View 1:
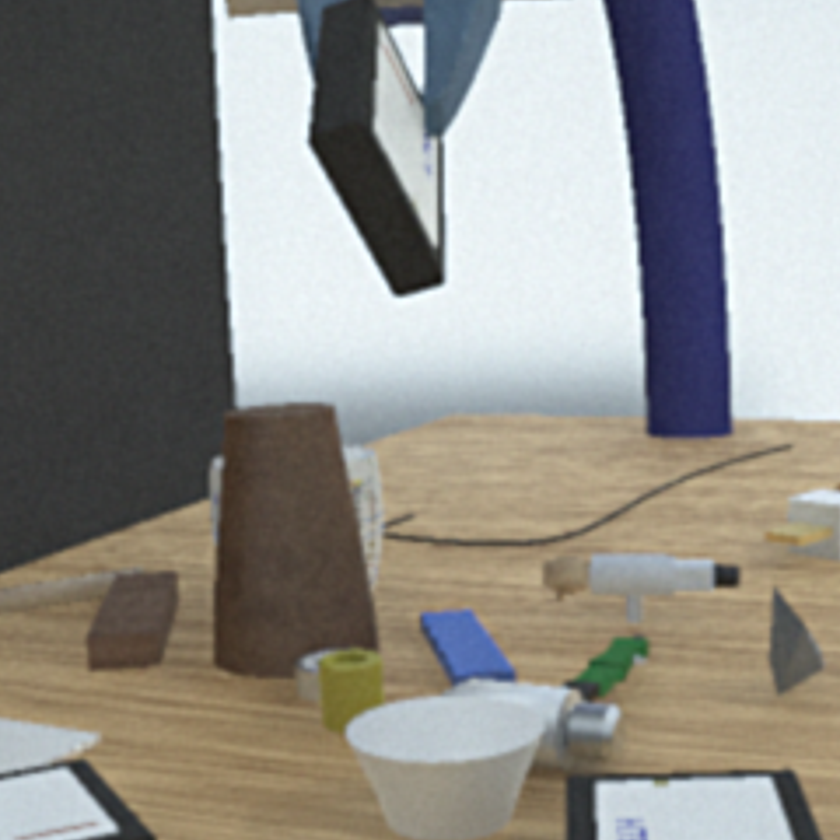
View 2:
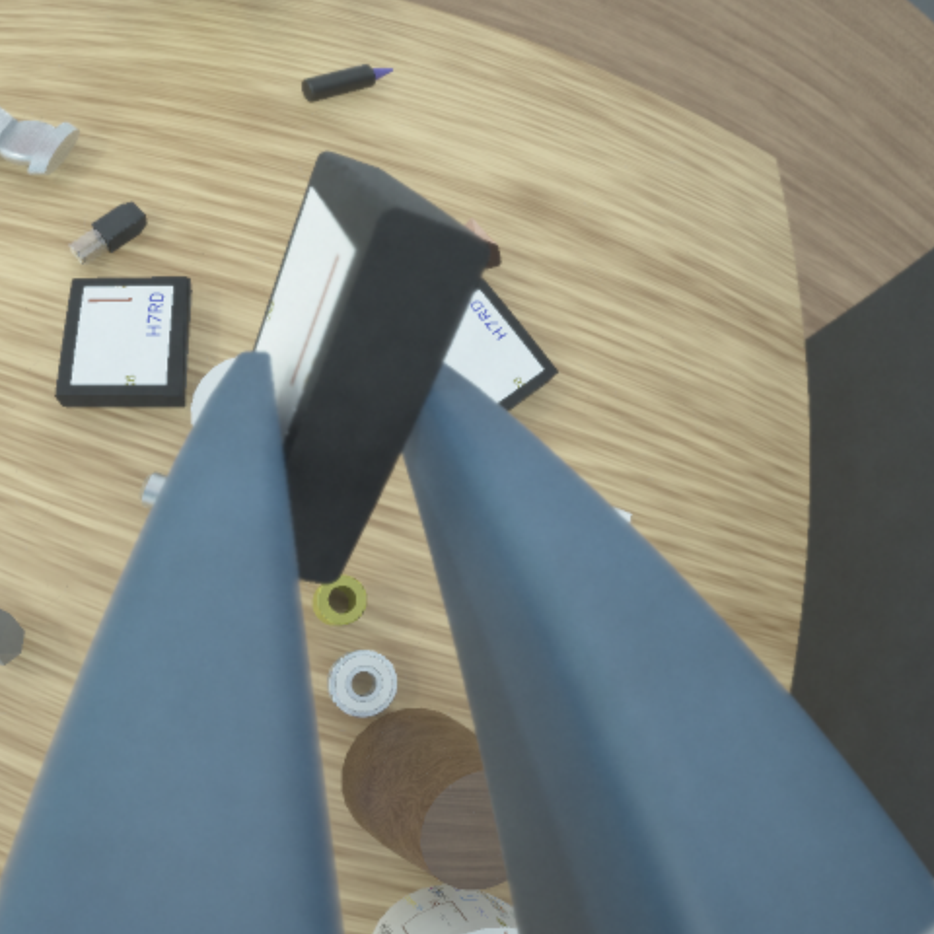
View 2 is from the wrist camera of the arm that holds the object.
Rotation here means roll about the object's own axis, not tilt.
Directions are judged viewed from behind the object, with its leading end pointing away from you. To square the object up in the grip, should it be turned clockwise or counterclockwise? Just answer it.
counterclockwise
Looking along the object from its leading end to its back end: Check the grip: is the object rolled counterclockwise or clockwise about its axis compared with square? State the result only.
counterclockwise
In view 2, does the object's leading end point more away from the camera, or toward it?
away
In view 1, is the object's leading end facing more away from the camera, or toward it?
toward
